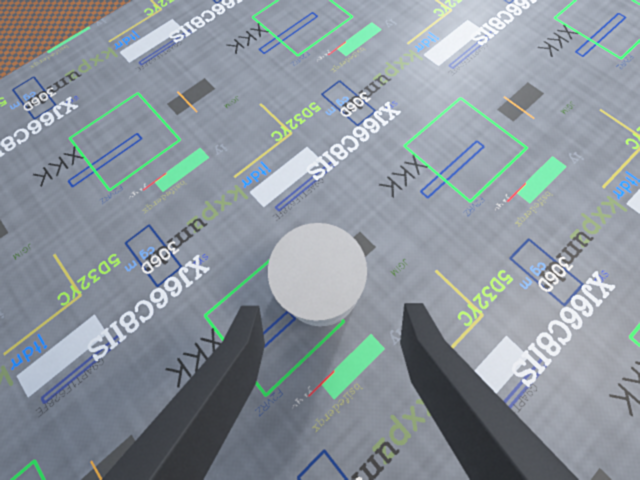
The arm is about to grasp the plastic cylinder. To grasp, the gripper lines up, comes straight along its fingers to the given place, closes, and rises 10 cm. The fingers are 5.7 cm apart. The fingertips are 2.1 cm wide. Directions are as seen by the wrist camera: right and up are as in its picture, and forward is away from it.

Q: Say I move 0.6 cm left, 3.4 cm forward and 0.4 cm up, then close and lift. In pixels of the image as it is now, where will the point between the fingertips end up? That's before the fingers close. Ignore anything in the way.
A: (318, 299)

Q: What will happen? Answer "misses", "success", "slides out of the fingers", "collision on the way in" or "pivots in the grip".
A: success

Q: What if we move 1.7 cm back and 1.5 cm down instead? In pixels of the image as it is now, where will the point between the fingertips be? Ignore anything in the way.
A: (333, 381)

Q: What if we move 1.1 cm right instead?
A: (359, 325)

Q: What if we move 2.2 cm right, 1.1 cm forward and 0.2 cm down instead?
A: (379, 322)
